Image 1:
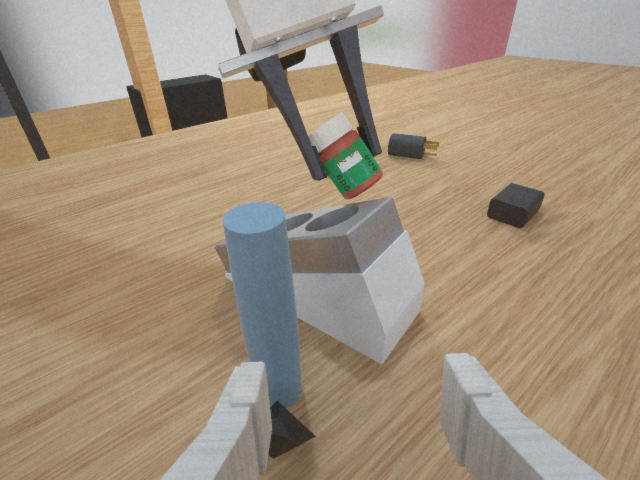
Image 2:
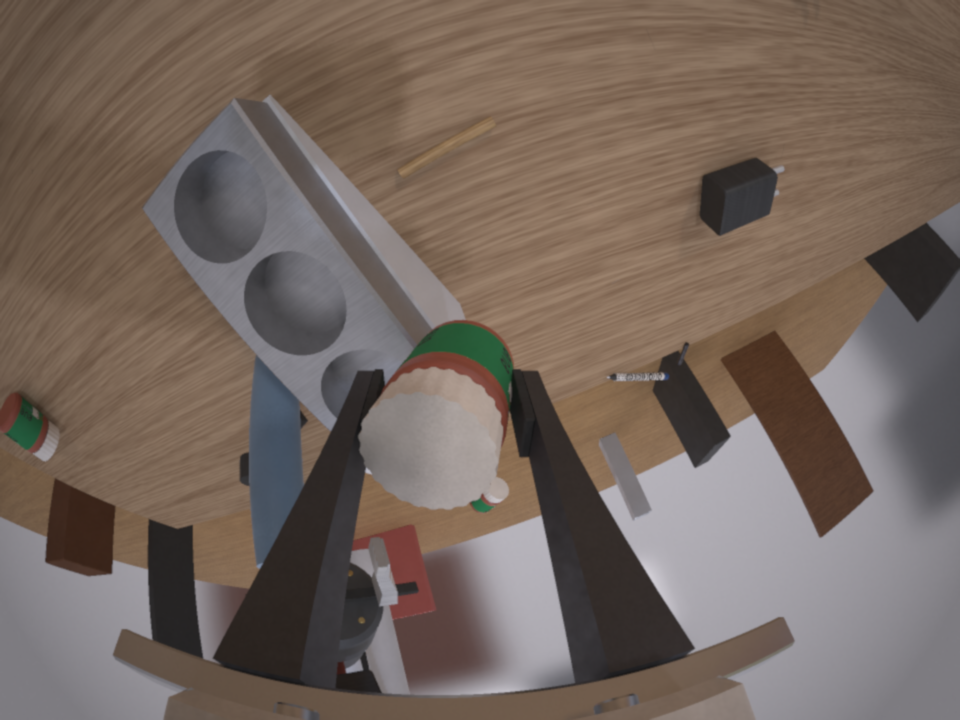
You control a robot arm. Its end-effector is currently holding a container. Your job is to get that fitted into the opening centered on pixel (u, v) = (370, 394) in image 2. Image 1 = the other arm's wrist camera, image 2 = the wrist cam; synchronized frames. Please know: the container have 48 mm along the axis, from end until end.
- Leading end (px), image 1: [365, 187]
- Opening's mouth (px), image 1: [331, 218]
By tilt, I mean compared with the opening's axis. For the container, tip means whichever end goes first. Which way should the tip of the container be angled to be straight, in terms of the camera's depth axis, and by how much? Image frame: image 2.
Toward the camera, 7°
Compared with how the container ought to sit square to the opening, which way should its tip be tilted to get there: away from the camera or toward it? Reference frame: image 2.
Toward it
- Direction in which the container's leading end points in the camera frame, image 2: [0.13, -0.37, 0.92]
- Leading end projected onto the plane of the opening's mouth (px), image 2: [464, 357]
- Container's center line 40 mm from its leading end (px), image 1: [331, 136]
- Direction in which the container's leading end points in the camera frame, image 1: [0.57, 0.80, 0.17]
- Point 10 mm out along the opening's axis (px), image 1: [325, 203]
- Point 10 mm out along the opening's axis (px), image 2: [365, 412]
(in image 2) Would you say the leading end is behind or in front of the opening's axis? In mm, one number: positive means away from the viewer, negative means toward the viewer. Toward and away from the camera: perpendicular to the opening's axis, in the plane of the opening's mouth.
-19.7
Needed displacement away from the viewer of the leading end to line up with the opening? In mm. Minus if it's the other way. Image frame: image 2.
+19.7
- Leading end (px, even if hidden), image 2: [464, 365]
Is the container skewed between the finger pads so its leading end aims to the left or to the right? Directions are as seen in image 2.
Right
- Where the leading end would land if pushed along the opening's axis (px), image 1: [367, 195]
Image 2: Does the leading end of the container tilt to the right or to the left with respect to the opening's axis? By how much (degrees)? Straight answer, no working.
Right, 13°
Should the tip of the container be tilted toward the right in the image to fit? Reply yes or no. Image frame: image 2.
no
